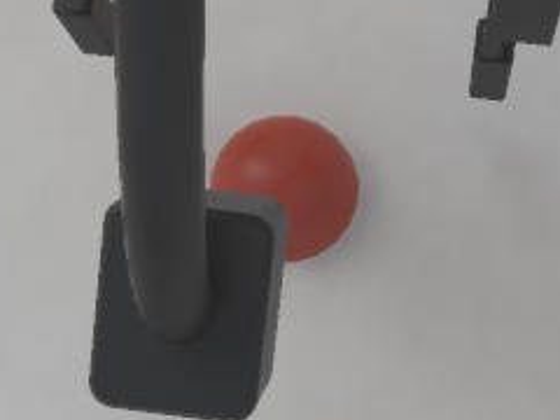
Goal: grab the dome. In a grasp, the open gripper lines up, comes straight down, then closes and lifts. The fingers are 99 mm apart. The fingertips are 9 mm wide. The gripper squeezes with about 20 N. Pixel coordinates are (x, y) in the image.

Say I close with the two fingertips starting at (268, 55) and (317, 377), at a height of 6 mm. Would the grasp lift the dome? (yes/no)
yes
